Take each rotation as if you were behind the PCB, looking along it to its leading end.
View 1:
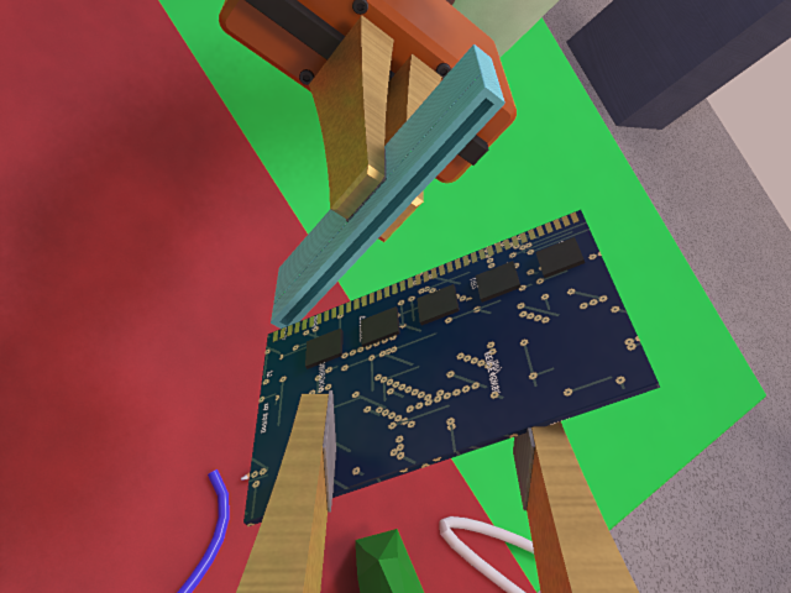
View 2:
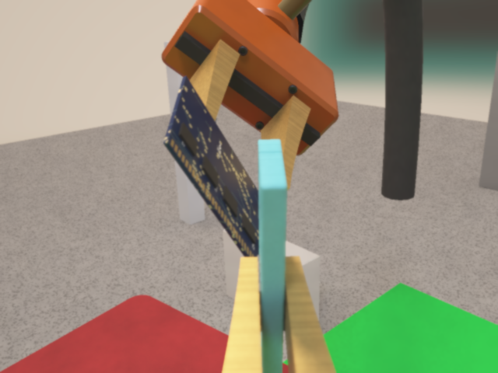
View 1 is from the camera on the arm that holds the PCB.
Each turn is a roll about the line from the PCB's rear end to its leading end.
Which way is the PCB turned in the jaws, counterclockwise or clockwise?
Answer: counterclockwise
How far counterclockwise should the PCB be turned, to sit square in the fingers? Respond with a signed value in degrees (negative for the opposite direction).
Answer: -25
